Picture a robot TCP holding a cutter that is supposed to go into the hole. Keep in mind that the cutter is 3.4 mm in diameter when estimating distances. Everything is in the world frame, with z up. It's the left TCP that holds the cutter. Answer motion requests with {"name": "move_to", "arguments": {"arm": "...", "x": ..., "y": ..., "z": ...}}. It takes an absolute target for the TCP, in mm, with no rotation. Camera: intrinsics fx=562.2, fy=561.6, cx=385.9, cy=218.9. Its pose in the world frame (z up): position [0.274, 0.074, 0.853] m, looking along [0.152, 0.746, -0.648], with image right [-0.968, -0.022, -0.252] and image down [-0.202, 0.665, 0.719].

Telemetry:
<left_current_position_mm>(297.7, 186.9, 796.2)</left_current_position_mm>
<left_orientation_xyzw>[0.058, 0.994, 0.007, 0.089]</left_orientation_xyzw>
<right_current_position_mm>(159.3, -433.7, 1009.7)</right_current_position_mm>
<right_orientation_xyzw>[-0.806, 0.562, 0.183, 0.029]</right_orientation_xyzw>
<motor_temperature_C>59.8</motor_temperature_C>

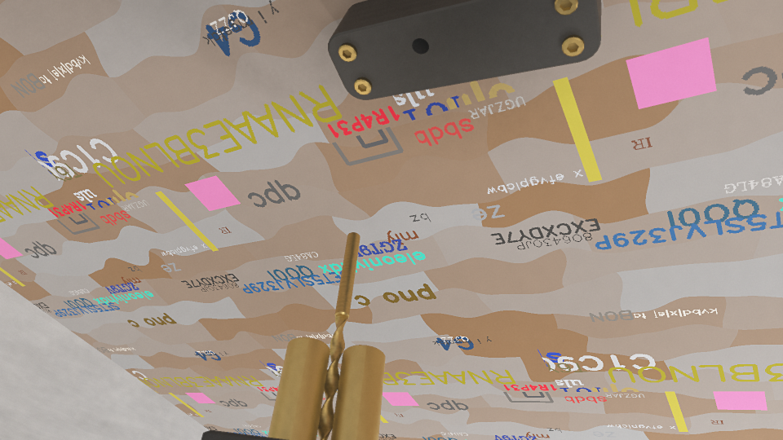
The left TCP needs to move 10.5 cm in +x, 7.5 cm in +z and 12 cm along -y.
{"name": "move_to", "arguments": {"arm": "left", "x": 402.7, "y": 66.9, "z": 871.2}}
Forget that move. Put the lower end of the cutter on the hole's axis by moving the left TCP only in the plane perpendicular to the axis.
{"name": "move_to", "arguments": {"arm": "left", "x": 287.3, "y": 141.1, "z": 796.2}}
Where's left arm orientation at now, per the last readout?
[0.058, 0.994, 0.007, 0.089]
